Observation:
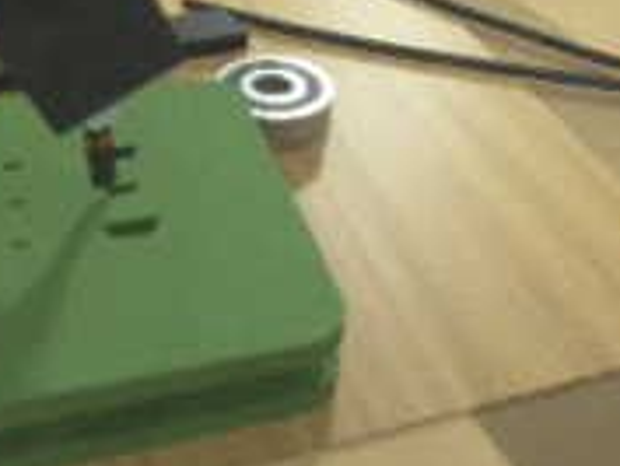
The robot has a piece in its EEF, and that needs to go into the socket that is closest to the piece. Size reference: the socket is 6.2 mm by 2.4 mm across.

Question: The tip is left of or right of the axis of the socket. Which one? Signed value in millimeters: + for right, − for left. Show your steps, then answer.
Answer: Tip at (106, 183), socket at (121, 189)
Gap along the axis ≈ 1.4 mm
Pushed straight in, it lands at (107, 190)
Its miss has a component of 13.9 px left
Scale that way ≈ 5.98 px/mm
Offset = 13.9 / 5.98 = 2.3 mm
Answer: -2.3

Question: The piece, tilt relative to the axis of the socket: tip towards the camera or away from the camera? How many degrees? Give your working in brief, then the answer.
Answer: If it were straight, the piece would be seen about 54° from end-on
It's seen about 61° from end-on
Its rear end leans 61 - 54 = 7° away from the camera, so its tip points towards the camera
Answer: 7 degrees towards

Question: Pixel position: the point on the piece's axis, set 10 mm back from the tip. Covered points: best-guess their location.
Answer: (99, 130)

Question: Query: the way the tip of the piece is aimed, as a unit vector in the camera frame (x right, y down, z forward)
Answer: [-0.04, 0.82, 0.57]

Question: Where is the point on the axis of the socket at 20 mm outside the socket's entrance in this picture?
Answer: (110, 87)

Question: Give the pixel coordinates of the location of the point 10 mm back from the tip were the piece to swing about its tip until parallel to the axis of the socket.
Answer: (100, 134)
